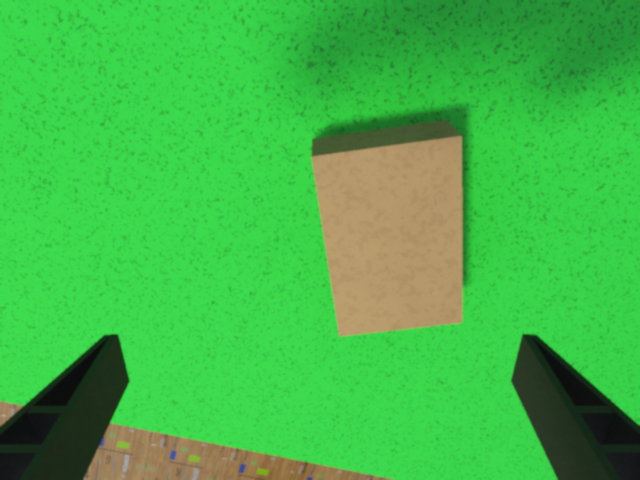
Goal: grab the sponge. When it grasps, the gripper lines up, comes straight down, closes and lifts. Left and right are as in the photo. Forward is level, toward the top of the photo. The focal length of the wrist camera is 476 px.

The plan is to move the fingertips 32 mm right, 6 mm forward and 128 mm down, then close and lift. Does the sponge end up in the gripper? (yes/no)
yes

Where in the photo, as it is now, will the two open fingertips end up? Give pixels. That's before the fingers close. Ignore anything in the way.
(281, 172) and (490, 172)

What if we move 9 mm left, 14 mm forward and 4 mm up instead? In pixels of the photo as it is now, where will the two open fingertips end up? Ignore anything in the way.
(70, 326) and (498, 326)

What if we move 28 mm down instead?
(156, 297) and (484, 297)

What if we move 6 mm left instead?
(101, 358) and (493, 358)

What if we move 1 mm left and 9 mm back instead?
(128, 382) and (508, 382)

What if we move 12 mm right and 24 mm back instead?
(184, 423) and (543, 423)

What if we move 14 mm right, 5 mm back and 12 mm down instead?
(190, 341) and (544, 341)
